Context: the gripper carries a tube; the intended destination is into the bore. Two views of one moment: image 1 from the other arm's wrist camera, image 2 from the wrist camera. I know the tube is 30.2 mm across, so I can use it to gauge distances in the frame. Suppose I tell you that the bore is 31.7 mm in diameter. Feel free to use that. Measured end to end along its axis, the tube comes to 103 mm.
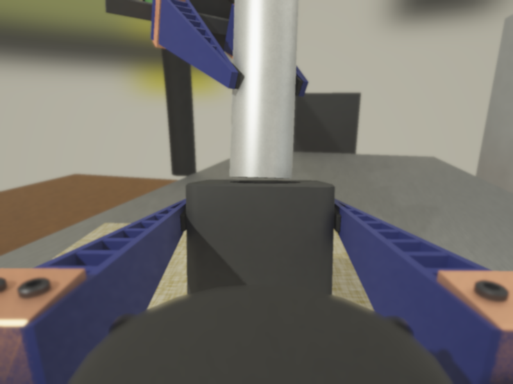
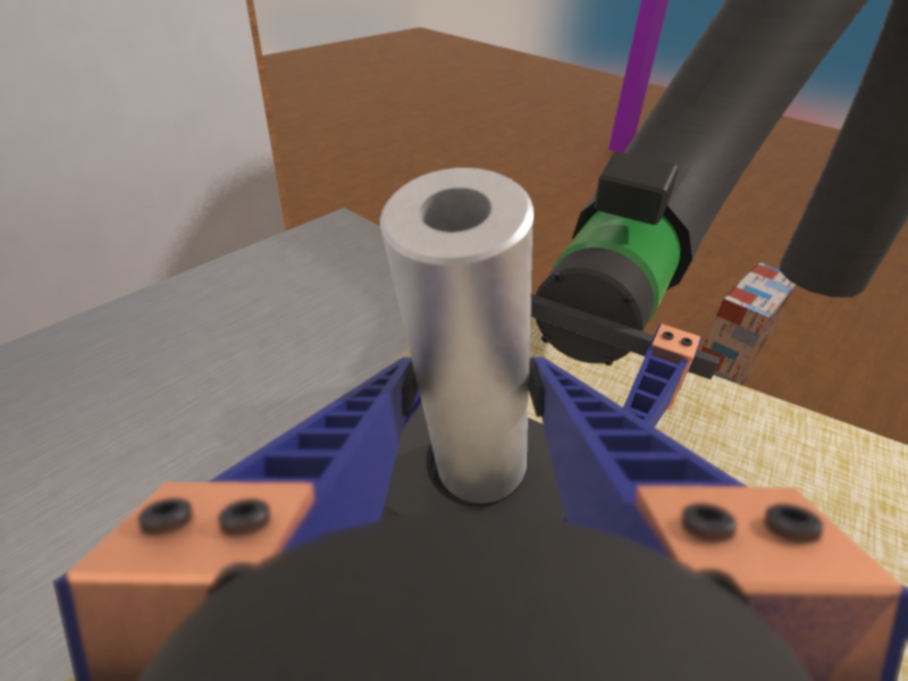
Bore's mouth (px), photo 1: x=265, y=182
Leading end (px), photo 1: x=260, y=177
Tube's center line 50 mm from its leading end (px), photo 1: x=264, y=73
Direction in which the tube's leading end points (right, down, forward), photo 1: [-0.03, 1.00, 0.04]
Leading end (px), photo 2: x=481, y=460
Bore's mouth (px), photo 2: x=476, y=459
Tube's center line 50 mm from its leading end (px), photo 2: x=472, y=371
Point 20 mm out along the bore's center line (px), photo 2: x=475, y=427
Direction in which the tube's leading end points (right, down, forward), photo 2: [0.09, 0.64, 0.77]
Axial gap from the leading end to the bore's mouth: 2.1 mm
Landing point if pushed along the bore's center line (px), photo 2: x=481, y=463
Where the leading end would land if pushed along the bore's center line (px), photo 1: x=260, y=181
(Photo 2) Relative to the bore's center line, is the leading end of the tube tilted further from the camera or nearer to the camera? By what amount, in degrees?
Further, 1 deg
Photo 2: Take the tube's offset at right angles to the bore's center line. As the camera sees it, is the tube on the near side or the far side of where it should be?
the near side
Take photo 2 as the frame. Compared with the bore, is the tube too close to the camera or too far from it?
Too close
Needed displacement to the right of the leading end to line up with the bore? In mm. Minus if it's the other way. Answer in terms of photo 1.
2.4
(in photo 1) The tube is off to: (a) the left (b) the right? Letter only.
a
